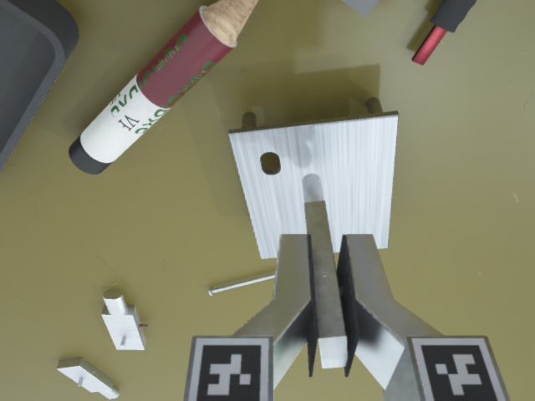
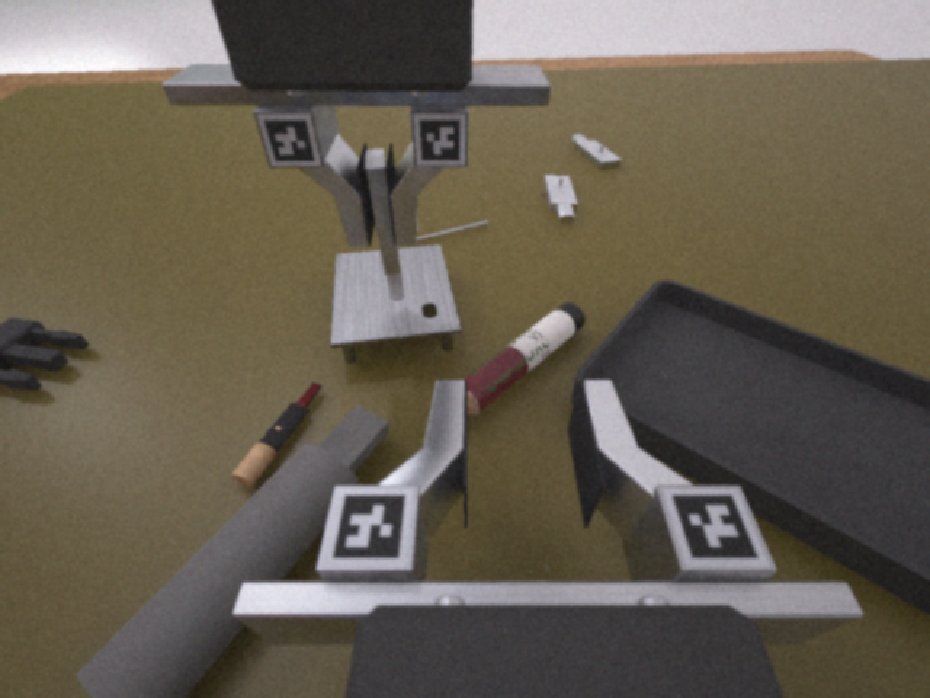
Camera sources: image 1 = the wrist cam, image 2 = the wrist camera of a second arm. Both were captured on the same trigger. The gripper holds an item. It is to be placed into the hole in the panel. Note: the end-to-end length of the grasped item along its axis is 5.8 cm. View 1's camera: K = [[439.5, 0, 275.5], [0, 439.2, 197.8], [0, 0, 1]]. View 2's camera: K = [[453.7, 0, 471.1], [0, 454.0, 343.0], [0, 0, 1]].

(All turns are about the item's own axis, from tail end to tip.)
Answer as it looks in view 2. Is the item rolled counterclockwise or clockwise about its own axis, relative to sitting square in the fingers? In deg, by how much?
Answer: 7.6 degrees counterclockwise
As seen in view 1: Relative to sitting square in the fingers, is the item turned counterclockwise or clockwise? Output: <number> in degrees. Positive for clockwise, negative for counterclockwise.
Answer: -7.6
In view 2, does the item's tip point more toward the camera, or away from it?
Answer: away
